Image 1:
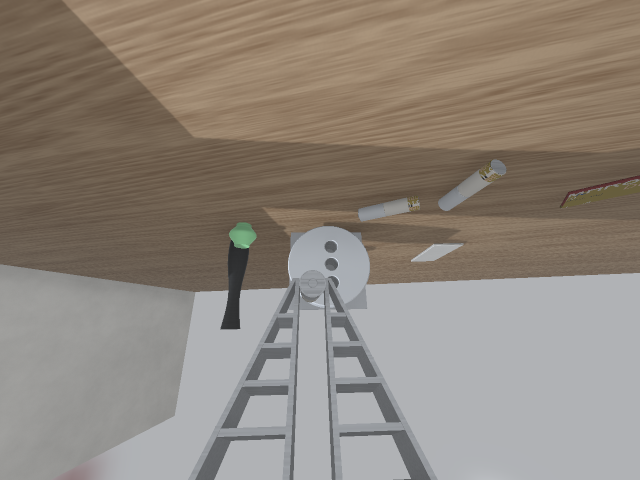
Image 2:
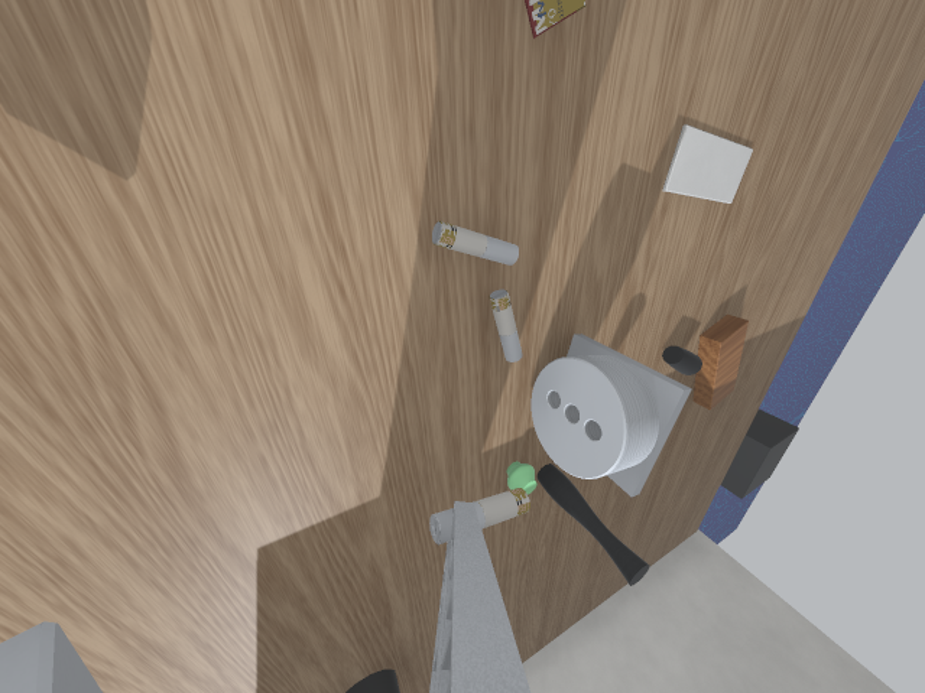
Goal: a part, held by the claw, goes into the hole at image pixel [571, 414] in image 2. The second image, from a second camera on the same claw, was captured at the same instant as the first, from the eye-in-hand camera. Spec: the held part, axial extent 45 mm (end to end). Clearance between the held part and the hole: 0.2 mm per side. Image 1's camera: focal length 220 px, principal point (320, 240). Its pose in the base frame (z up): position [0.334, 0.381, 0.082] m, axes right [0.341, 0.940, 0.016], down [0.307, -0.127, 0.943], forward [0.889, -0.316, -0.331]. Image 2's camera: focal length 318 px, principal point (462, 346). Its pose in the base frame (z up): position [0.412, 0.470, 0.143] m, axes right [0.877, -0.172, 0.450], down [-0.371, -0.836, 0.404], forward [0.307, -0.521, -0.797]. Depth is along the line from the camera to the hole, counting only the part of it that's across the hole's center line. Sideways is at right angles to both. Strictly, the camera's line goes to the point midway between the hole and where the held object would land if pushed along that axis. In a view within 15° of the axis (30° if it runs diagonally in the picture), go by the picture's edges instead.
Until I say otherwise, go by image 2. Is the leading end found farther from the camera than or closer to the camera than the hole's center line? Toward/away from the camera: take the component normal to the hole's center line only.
closer
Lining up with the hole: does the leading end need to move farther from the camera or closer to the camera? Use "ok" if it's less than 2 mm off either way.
farther
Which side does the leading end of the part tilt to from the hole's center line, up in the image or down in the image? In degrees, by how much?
0°
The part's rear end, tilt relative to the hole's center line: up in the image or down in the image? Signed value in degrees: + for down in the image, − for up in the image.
0
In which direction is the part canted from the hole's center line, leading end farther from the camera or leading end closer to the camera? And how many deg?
2° farther
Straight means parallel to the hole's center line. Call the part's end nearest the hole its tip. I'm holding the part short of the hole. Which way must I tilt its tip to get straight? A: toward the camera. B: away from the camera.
A
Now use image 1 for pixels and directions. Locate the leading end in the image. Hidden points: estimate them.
(310, 292)
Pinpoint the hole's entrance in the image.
(331, 263)
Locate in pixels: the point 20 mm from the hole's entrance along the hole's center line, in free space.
(333, 257)
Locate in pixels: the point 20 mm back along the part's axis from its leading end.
(311, 289)
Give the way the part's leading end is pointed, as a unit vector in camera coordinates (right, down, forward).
[-0.06, 0.31, 0.95]
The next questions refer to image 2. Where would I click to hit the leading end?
(522, 499)
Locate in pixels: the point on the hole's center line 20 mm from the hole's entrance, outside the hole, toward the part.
(545, 418)
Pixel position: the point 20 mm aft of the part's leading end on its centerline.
(486, 512)
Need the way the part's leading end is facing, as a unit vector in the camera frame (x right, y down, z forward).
[0.86, -0.01, 0.51]
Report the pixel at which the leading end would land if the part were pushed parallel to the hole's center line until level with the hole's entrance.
(601, 473)
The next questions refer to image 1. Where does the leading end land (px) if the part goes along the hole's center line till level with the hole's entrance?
(310, 299)
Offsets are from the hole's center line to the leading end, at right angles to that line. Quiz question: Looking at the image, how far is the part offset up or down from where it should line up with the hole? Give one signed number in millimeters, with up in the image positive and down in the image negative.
-29.5 mm
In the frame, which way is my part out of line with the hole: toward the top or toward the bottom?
bottom
